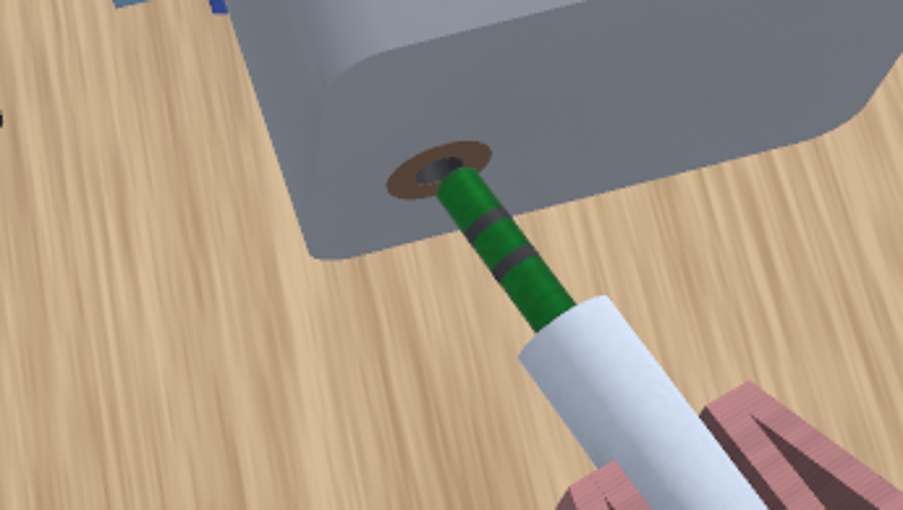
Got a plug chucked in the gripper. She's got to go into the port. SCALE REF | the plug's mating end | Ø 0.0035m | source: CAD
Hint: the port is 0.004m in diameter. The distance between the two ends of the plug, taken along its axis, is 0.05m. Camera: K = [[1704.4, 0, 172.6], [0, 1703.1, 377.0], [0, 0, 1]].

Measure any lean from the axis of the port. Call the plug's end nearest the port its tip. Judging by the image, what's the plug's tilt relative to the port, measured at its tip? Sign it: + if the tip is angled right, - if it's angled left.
-15°

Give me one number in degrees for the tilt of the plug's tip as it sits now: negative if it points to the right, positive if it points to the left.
+15°

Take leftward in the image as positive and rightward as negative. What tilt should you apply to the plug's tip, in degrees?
-15°

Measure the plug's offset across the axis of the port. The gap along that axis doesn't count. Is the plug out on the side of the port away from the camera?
No
